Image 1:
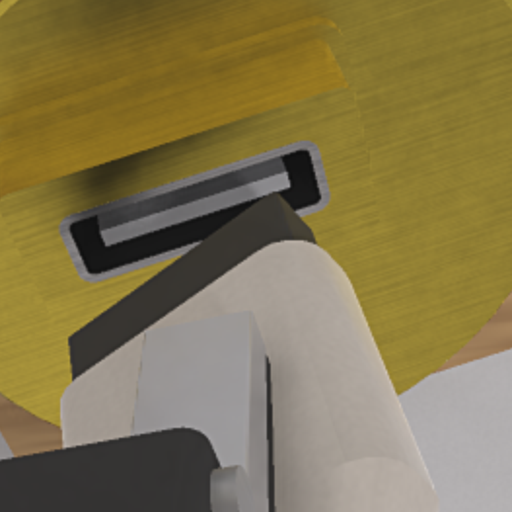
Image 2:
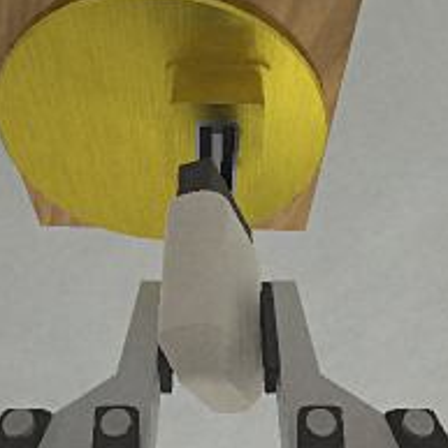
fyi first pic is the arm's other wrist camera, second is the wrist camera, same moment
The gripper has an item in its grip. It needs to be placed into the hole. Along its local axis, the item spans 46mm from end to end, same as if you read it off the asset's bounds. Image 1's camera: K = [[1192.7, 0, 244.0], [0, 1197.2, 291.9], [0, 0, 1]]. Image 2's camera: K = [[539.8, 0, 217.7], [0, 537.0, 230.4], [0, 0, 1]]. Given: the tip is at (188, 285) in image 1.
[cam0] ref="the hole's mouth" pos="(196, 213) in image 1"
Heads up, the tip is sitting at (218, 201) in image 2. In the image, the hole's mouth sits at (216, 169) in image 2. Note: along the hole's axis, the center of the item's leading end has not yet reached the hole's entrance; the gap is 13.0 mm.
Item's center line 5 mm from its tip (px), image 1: (195, 314)
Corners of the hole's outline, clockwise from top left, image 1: (66, 224), (308, 146), (322, 201), (89, 276)
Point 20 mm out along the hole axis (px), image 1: (225, 321)
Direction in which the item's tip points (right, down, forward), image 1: [-0.18, -0.62, 0.76]
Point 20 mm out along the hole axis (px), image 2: (215, 232)
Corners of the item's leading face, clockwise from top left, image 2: (177, 164), (211, 155), (252, 232), (223, 239)
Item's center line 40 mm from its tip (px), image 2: (217, 362)
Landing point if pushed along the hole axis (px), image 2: (218, 161)
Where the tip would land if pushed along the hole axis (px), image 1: (172, 217)

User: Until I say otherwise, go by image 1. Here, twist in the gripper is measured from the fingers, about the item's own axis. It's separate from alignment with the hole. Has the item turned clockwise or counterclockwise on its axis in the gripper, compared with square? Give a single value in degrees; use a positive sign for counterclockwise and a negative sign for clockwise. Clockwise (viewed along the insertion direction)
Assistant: 21

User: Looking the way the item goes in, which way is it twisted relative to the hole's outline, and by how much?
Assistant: Counterclockwise, 22°

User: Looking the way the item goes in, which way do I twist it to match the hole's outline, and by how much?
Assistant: Clockwise, 22°
